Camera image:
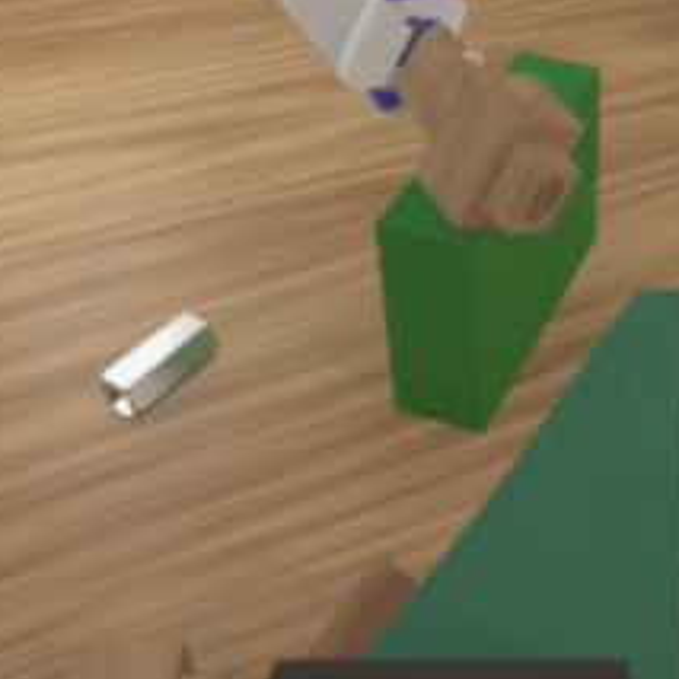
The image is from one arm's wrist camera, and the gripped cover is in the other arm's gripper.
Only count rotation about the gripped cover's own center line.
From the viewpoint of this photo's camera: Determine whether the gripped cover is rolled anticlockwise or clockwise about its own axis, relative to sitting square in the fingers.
Clockwise

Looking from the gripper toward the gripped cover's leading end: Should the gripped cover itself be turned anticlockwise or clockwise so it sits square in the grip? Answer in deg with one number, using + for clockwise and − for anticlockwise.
24

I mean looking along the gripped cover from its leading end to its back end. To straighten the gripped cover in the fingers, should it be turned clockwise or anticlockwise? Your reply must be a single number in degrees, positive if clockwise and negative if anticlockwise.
-24

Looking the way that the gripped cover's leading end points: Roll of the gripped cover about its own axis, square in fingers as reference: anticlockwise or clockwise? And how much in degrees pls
Anticlockwise, 24 degrees
